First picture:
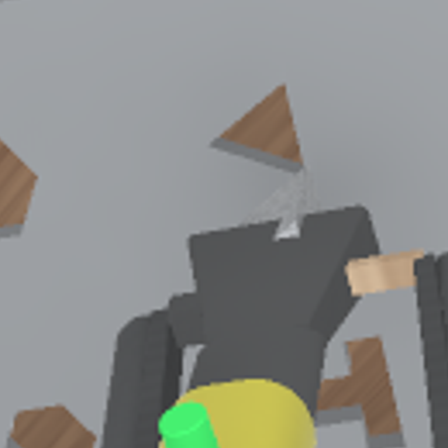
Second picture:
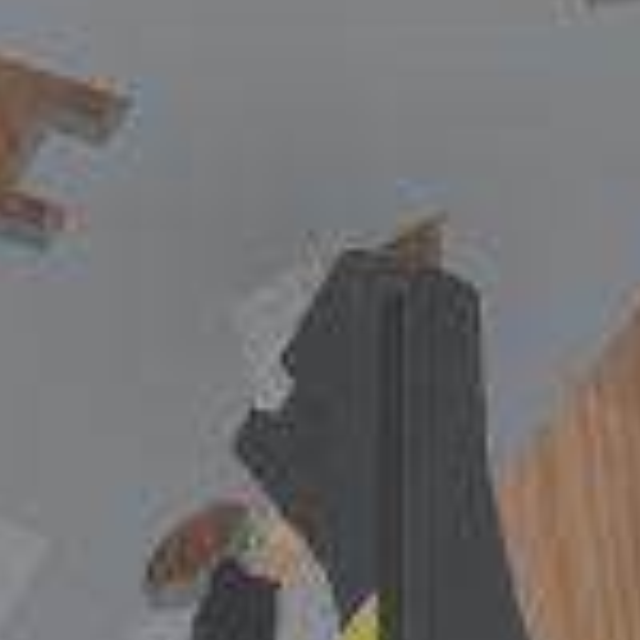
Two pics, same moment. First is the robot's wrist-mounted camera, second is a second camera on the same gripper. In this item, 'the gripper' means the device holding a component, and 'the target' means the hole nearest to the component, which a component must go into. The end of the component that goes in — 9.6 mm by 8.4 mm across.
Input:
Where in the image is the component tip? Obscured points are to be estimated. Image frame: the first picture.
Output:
(295, 208)
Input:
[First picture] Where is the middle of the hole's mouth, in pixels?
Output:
(265, 135)
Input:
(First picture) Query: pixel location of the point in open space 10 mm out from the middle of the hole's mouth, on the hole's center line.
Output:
(257, 177)
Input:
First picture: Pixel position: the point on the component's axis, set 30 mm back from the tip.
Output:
(250, 396)
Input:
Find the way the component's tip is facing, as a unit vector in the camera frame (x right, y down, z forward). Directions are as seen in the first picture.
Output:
[0.13, -0.33, 0.94]
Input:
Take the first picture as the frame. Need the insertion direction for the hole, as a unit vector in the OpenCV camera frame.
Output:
[0.07, -0.26, 0.96]
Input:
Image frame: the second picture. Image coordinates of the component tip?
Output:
(309, 291)
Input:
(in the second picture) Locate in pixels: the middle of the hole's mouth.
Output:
(398, 273)
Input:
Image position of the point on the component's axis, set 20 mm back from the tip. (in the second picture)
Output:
(366, 480)
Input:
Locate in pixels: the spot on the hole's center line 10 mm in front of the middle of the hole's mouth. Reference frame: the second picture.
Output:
(431, 368)
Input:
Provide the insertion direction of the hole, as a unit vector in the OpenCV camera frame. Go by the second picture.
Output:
[-0.15, -0.65, 0.75]
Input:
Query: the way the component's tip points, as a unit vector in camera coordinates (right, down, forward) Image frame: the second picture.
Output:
[-0.14, -0.58, 0.81]
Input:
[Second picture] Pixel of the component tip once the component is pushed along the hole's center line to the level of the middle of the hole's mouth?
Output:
(301, 264)
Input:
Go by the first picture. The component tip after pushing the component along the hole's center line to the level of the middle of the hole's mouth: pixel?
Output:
(297, 195)
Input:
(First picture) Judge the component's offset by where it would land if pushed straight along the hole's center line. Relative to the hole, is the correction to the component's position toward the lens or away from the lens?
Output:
Toward the lens
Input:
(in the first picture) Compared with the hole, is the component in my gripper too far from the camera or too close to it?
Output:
It's too far from the camera.
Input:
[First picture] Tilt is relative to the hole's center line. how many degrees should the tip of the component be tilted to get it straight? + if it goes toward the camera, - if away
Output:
-5°
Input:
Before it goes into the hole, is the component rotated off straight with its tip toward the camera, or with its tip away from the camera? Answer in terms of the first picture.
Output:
It's rotated with its tip toward the camera.
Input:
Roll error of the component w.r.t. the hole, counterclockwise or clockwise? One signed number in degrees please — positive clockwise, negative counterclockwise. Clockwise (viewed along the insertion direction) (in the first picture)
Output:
-3
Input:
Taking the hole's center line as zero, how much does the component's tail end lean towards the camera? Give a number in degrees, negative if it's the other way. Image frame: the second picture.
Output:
+5
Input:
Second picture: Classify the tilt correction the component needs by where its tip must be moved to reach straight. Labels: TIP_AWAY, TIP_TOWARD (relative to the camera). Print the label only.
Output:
TIP_TOWARD
